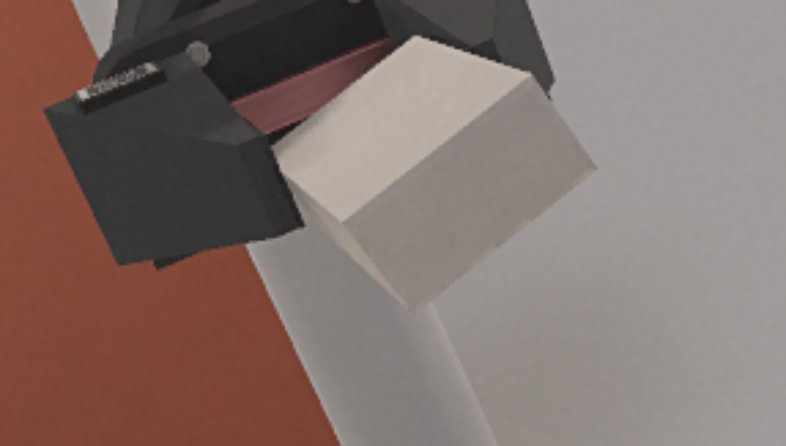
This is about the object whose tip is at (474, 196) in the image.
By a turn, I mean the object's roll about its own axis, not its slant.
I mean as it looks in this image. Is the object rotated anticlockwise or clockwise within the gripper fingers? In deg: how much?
anticlockwise, 14.7°
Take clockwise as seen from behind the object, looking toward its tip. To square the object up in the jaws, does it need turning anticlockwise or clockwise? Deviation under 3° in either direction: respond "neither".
anticlockwise
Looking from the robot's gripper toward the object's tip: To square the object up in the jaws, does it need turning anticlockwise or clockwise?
anticlockwise
